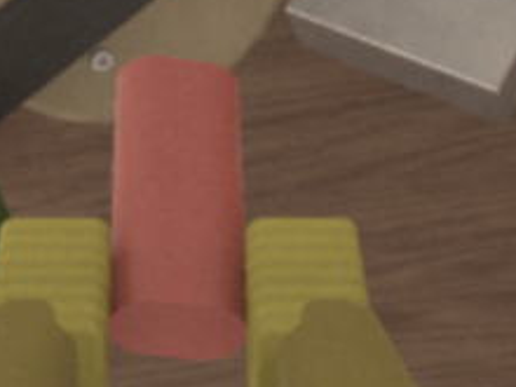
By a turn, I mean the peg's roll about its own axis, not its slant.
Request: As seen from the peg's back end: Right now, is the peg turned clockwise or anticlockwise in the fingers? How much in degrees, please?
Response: Clockwise, 10°
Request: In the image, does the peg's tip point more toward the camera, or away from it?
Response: Away
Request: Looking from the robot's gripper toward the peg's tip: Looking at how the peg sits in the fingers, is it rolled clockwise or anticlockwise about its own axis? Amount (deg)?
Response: Clockwise, 10°
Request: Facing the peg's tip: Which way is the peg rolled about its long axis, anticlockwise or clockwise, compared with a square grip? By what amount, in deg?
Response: Anticlockwise, 10°
